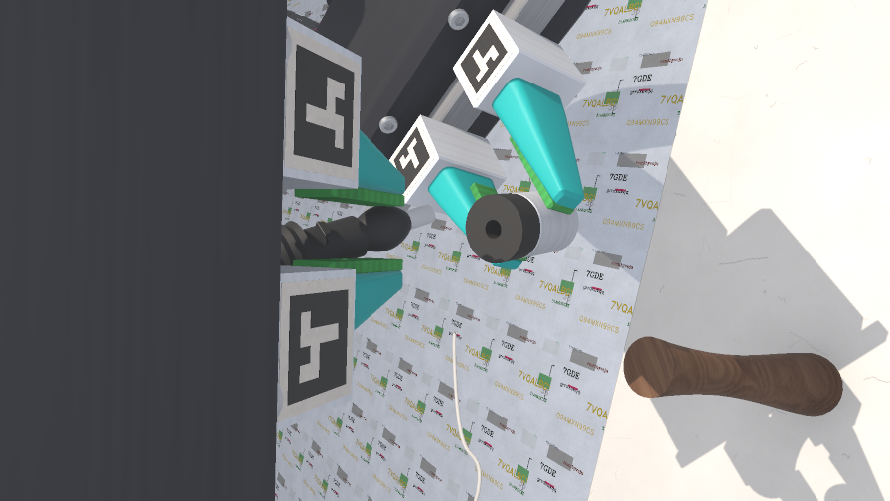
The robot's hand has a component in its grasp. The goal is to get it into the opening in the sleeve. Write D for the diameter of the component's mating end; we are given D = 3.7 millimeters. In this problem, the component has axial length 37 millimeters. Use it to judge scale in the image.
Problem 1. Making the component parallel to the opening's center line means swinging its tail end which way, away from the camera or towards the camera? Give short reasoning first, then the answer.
Leading end at (429, 213)
30 mm back along its center line: (286, 257)
If it were straight, that would be at (303, 225)
The difference has a component of 27.4 px away from the camera
At about 3.88 px/mm, that's 27.4 / 3.88 = 7.1 mm
Its tail end leans asin(7.1 / 30) = 14° that way, so its leading end points towards the camera
Answer: Towards

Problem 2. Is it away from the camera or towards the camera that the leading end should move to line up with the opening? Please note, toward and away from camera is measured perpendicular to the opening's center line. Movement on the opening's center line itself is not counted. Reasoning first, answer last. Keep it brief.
Leading end at (429, 213), opening at (493, 229)
Gap along the axis ≈ 14.7 mm
Pushed straight in, it lands at (475, 209)
Its miss has a component of 15.4 px away from the camera
Scale that way ≈ 3.92 px/mm
Offset = 15.4 / 3.92 = 3.9 mm
Answer: Towards

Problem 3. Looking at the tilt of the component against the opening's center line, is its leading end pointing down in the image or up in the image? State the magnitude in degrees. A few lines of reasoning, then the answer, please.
Leading end at (429, 213)
30 mm back along its center line: (286, 257)
If it were straight, that would be at (303, 225)
The difference has a component of 30.4 px down in the image
At about 6.3 px/mm, that's 30.4 / 6.3 = 4.8 mm
Its tail end leans asin(4.8 / 30) = 9° that way, so its leading end points up in the image
Answer: 9 deg up
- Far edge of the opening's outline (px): (485, 229)
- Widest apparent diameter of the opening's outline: 19 px
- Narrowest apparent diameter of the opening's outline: 16 px
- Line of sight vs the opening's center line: 35 deg
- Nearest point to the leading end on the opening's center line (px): (448, 235)
